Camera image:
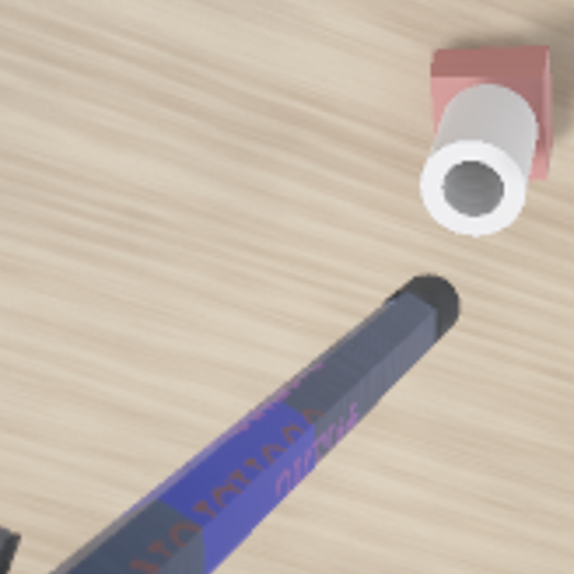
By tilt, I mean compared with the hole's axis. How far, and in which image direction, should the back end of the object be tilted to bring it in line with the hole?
10.2° to the right
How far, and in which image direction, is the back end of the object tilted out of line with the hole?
10.2° to the left
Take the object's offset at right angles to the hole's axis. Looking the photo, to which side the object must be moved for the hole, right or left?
Right
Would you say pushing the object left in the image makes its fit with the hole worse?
Yes
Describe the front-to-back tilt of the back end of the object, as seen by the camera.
Leaning toward the camera
